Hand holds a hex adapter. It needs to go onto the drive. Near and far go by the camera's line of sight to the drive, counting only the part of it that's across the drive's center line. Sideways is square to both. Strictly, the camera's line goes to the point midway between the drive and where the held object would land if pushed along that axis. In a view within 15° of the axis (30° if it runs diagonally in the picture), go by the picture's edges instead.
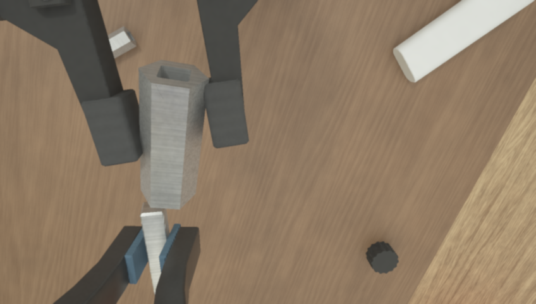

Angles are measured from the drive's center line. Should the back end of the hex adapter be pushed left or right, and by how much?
Left, 7°
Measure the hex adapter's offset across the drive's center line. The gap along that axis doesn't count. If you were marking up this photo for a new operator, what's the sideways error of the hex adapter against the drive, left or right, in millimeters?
Right, 4.7 mm
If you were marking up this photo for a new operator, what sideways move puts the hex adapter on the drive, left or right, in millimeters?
Left, 4.7 mm
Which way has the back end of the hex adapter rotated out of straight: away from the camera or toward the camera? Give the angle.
Toward the camera, 10°
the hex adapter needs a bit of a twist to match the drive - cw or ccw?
ccw
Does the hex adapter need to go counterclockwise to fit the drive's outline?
Yes
